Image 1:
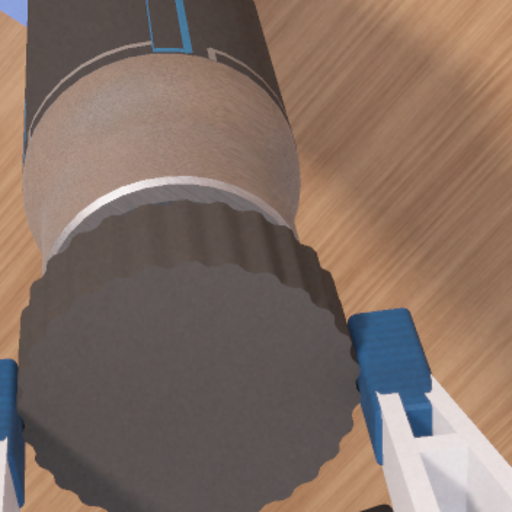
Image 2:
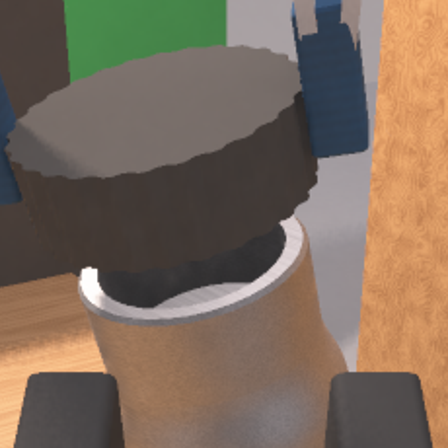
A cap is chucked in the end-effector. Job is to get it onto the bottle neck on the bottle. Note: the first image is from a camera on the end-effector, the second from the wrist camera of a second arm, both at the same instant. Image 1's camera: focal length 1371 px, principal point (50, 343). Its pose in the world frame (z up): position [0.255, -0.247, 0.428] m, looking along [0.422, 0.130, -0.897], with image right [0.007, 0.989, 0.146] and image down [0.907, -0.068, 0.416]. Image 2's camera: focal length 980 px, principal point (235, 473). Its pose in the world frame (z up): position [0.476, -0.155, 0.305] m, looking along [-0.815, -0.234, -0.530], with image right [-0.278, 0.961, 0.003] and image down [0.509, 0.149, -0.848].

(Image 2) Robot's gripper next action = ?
It's lined up and straight, so slide it straight on.
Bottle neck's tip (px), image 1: (173, 293)
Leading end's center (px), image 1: (180, 338)
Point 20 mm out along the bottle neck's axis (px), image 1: (184, 381)
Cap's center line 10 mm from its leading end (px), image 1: (185, 383)
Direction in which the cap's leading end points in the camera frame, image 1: [0.00, -0.61, 0.80]
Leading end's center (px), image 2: (175, 195)
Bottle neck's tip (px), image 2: (190, 254)
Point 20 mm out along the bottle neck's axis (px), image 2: (160, 135)
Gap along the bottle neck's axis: 10.4 mm
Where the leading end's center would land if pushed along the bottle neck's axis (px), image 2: (191, 254)
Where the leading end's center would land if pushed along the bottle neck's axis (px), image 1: (174, 294)
